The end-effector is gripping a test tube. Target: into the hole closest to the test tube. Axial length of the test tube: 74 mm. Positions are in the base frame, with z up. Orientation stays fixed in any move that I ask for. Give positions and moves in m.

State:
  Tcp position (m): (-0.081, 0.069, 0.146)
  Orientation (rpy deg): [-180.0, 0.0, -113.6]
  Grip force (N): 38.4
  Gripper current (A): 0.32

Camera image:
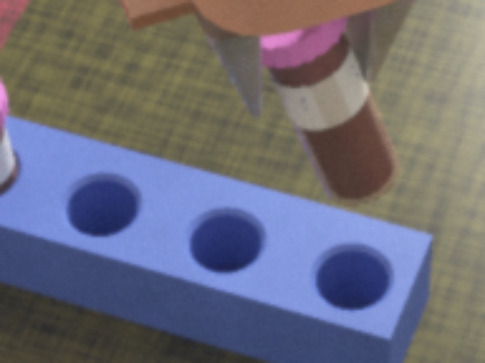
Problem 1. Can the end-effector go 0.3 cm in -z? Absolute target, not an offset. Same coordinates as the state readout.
(-0.081, 0.069, 0.143)
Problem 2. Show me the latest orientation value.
[-180.0, 0.0, -113.6]
